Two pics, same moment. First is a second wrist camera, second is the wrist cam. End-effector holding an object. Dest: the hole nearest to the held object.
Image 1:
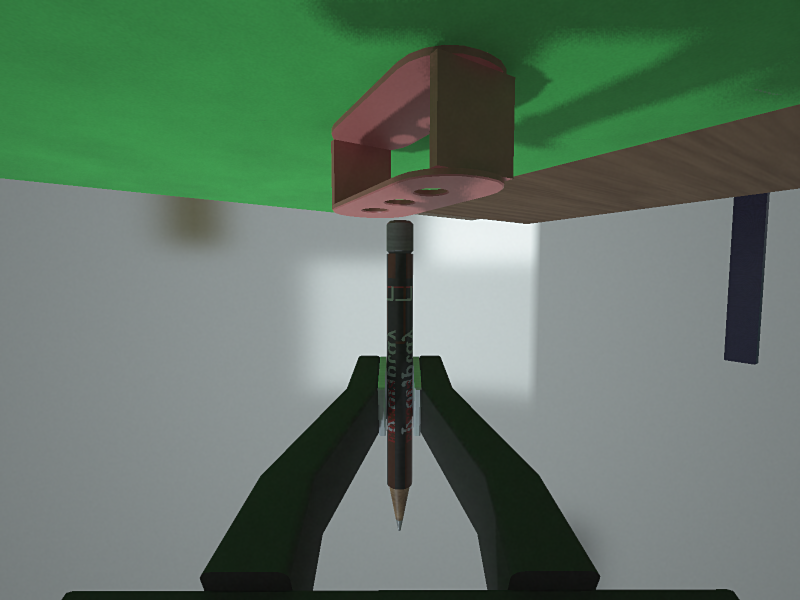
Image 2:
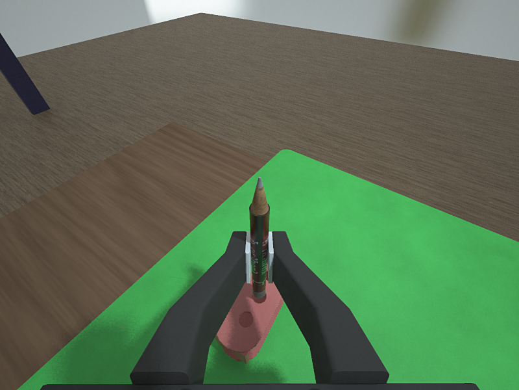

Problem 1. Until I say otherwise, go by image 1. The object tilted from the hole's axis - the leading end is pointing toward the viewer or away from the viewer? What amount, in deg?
0°

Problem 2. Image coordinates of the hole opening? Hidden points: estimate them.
(399, 202)

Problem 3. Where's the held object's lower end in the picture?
(400, 221)

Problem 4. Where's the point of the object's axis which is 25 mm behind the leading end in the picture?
(399, 295)

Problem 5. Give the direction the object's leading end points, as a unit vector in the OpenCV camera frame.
[0.00, -1.00, -0.07]

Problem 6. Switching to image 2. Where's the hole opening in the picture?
(259, 296)

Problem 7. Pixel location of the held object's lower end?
(259, 292)

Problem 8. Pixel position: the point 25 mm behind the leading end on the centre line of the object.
(259, 276)

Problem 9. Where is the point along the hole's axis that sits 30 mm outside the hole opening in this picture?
(259, 277)

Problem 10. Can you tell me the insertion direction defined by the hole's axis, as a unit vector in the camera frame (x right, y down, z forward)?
[0.00, 0.69, 0.72]

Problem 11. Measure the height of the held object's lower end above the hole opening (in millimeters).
6.2 mm

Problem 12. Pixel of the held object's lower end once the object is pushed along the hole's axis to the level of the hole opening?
(259, 295)

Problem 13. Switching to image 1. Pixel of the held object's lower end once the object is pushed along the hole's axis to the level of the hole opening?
(400, 202)
